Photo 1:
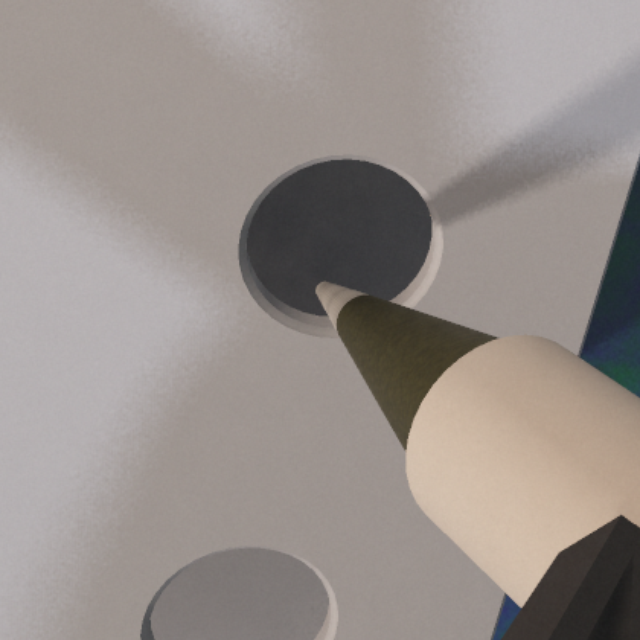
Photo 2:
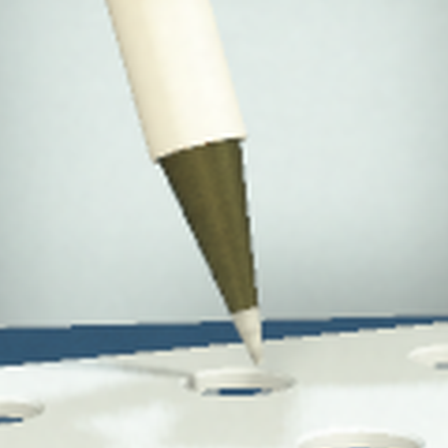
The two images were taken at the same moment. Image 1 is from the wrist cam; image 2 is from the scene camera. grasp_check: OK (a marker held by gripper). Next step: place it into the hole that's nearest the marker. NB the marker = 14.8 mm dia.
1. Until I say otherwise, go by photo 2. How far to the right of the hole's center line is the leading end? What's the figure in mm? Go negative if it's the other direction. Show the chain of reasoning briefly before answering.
Leading end at [259, 363], hole at [238, 381]
Gap along the axis ≈ 2.6 mm
Pushed straight in, it lands at [259, 380]
Its miss has a component of 21.6 px to the right
Scale that way ≈ 6.64 px/mm
Offset = 21.6 / 6.64 = 3.3 mm
Answer: 3.3
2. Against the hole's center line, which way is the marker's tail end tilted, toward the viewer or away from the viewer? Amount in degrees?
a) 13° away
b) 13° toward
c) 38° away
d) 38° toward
a
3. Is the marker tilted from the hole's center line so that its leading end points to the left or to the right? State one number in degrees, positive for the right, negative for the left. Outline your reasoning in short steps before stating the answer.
Leading end at [259, 363]
50 mm back along its center line: [167, 36]
If it were straight, that would be at [254, 21]
The difference has a component of 88.2 px to the left
At about 6.93 px/mm, that's 88.2 / 6.93 = 12.7 mm
Its tail end leans asin(12.7 / 50) = 15° that way, so its leading end points to the right
Answer: 15
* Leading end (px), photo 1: [323, 289]
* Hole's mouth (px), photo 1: [343, 248]
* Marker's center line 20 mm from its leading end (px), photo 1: [423, 370]
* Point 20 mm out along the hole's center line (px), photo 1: [358, 349]
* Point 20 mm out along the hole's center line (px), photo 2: [235, 249]
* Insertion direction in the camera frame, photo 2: [-0.02, 0.95, 0.32]
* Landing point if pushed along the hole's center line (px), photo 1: [322, 277]
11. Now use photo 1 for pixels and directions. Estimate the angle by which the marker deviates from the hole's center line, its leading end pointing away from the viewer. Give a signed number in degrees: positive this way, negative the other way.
2
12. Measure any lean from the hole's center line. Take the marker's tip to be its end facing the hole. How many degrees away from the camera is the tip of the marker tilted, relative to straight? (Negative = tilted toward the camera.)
2°
